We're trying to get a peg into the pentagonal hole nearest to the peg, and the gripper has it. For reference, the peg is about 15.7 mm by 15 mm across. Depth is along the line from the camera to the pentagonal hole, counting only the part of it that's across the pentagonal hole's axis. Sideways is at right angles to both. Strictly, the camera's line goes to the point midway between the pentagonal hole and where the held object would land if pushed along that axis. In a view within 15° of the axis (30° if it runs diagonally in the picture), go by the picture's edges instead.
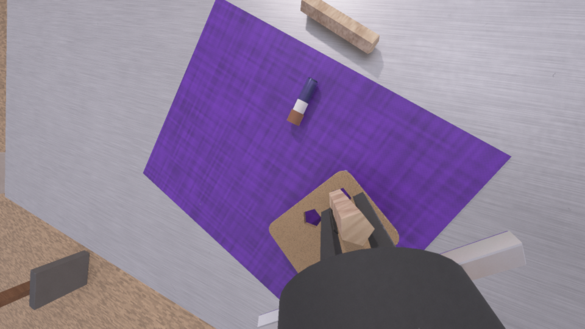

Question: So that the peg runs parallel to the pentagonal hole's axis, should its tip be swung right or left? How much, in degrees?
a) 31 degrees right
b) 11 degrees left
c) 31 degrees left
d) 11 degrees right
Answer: d

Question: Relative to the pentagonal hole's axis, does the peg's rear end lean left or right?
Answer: Right

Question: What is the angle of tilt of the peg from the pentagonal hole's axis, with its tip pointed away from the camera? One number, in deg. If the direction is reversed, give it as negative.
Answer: 9

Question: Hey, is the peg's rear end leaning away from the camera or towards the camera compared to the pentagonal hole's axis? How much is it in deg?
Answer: 9 degrees towards

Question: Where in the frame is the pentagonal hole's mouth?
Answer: [340, 198]

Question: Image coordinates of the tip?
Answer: [337, 198]

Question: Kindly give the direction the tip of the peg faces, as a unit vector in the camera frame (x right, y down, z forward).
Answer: [0.09, -0.01, 1.00]

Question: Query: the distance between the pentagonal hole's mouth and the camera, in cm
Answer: 19.0 cm

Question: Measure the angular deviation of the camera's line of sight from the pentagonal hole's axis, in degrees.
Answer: 15

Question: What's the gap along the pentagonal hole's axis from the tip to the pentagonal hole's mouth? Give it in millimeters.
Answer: Can't tell exactly at this size: probably 1 to 21 mm. A closer look would settle it.

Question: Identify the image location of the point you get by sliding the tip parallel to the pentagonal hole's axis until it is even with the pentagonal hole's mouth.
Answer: [338, 195]

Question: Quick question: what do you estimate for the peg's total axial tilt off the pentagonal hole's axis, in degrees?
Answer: 14
